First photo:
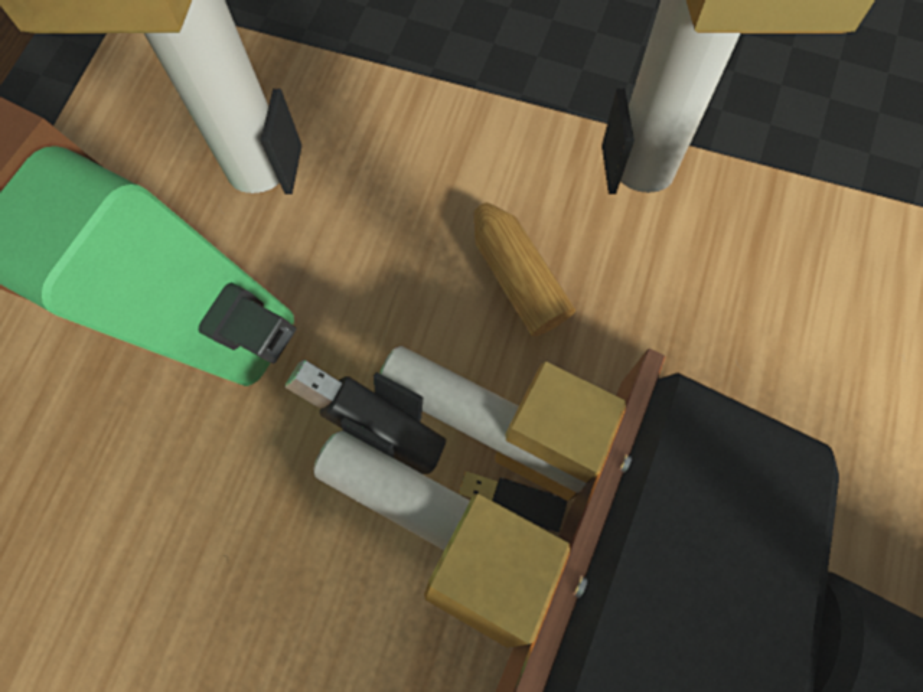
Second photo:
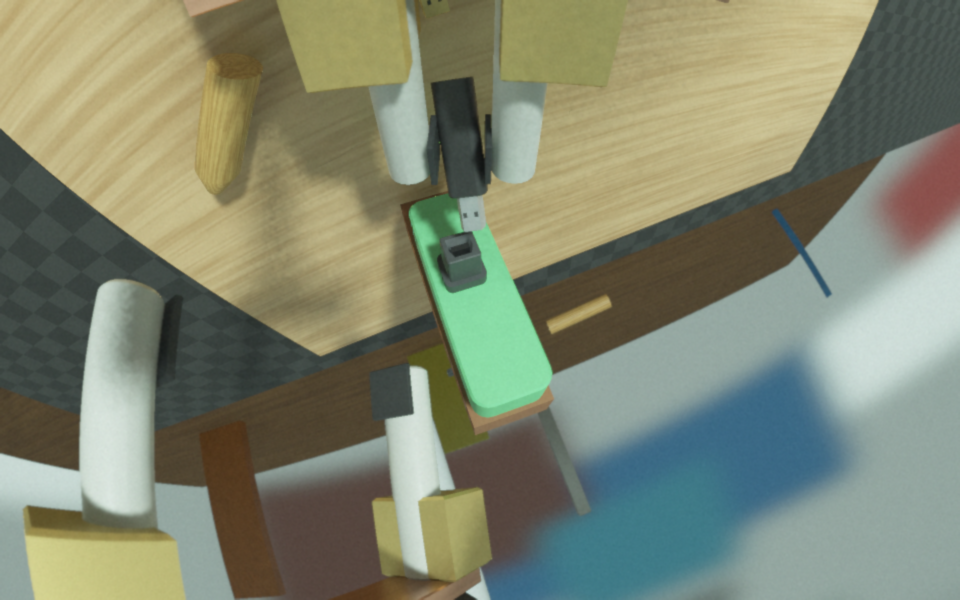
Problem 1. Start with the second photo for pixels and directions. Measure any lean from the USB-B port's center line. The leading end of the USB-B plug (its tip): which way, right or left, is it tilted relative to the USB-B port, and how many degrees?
Right, 5°
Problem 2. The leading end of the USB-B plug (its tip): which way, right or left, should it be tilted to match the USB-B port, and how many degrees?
Left, 5°
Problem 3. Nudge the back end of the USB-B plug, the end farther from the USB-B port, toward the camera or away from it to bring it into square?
Toward the camera
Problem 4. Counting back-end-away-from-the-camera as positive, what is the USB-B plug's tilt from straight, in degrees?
32 degrees
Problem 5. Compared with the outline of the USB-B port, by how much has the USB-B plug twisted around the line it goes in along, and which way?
Clockwise, 19°.
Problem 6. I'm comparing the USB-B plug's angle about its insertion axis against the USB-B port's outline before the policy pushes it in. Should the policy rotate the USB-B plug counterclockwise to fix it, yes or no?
Yes.
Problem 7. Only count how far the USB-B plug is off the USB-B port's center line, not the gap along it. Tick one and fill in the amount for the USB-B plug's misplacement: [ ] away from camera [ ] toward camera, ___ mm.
Away from camera, 1.2 mm
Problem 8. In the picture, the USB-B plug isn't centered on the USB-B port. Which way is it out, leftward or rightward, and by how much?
Rightward, 4.9 mm
